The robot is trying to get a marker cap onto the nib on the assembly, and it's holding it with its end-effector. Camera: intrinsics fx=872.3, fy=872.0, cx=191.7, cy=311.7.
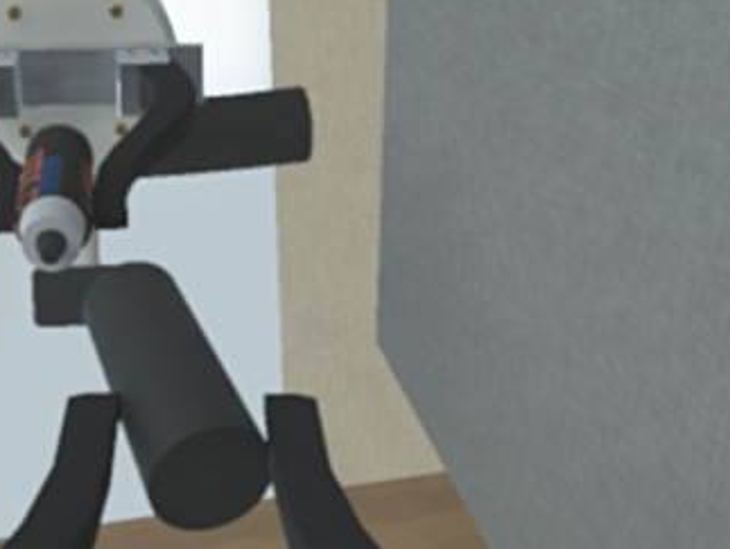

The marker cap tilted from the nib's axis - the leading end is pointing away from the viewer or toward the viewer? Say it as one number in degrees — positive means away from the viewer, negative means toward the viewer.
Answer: -0.2
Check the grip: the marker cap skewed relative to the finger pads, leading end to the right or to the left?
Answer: left
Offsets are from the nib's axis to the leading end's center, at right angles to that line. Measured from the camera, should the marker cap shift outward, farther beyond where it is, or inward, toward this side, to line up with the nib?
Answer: Inward
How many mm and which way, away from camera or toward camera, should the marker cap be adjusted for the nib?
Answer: 3 mm toward the camera.
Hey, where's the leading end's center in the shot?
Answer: (131, 304)
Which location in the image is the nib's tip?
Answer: (50, 256)
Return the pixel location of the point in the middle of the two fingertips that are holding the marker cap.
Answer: (192, 400)
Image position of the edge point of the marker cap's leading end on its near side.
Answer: (133, 259)
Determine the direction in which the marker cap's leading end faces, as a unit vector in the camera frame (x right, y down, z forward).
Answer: [-0.28, -0.49, 0.83]
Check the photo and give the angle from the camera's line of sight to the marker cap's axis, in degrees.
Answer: 32.0
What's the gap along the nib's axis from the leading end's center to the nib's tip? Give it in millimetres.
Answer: 13 mm
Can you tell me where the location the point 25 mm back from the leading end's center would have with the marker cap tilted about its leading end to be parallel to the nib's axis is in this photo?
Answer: (137, 378)
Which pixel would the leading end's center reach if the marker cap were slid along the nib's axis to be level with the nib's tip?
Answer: (129, 272)
